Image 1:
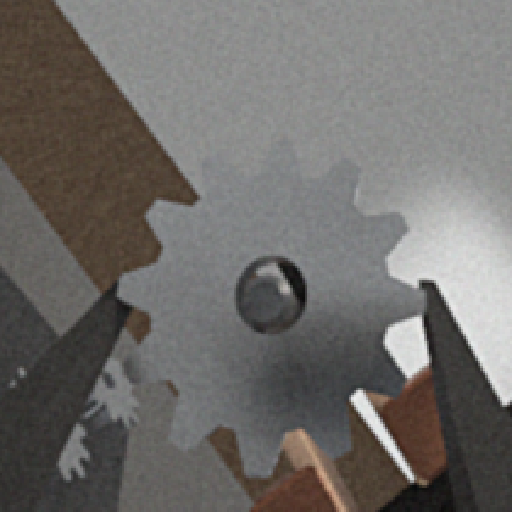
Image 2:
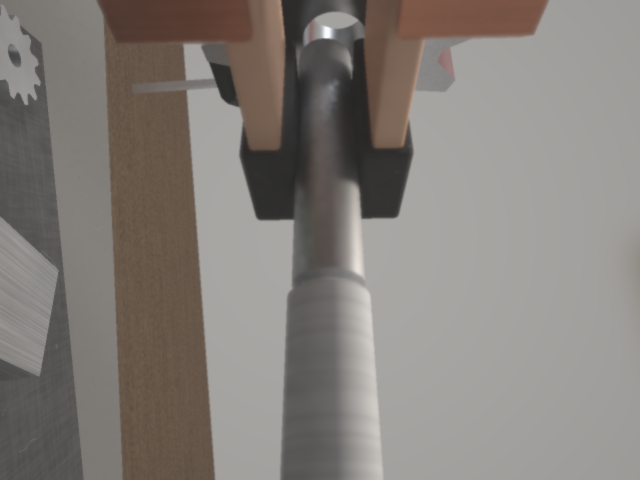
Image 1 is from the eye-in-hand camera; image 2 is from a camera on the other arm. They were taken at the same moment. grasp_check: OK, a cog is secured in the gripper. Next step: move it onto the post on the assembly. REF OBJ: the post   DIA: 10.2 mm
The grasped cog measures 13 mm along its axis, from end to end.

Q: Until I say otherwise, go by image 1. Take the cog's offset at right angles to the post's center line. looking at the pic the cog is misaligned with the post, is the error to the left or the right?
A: to the right

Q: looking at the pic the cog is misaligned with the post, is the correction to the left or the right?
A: to the left

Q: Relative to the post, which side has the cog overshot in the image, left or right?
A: Right

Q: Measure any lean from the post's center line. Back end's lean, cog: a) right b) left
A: a

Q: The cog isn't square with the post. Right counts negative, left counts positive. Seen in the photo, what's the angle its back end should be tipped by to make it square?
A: 4°

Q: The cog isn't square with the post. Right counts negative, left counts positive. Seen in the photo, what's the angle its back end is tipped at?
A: -4°
